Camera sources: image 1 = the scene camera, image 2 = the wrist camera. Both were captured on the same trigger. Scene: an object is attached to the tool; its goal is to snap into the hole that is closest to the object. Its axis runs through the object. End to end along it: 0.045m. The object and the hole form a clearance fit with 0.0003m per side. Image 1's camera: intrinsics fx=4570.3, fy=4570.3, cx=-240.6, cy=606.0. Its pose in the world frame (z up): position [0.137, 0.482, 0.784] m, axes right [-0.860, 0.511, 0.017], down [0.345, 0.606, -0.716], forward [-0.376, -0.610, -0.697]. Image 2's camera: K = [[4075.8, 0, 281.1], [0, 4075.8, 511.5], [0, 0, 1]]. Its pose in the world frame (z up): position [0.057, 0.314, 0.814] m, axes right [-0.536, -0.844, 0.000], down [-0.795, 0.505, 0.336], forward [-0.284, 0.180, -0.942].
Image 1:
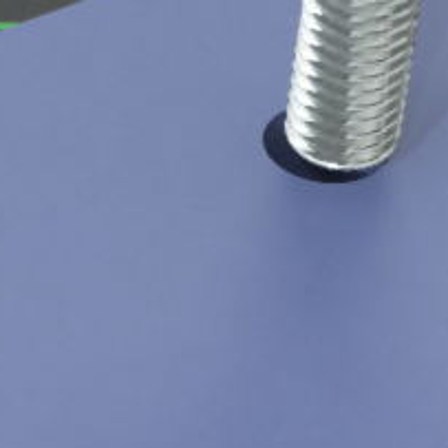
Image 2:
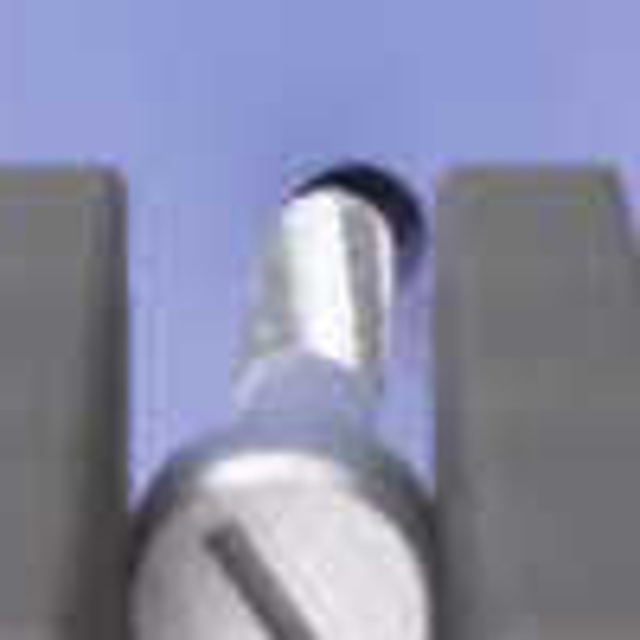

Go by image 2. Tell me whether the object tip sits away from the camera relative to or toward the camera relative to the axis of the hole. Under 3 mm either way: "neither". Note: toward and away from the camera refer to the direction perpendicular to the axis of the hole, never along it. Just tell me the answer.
neither
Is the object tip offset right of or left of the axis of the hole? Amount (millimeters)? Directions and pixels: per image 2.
1.2 mm left
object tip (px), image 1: (341, 135)
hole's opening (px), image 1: (326, 142)
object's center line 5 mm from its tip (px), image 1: (352, 61)
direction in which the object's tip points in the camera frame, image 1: [-0.02, 0.68, 0.73]
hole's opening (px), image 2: (354, 234)
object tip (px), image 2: (328, 254)
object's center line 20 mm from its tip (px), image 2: (309, 393)
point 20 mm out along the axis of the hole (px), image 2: (363, 369)
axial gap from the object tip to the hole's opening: 1.4 mm
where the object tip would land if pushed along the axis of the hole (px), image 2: (328, 246)
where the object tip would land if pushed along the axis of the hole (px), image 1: (338, 157)
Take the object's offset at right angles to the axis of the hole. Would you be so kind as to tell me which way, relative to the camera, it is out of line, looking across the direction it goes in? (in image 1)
Toward the camera
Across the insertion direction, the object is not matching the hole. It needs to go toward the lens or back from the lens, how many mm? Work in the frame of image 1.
Back from the lens, 1.1 mm.
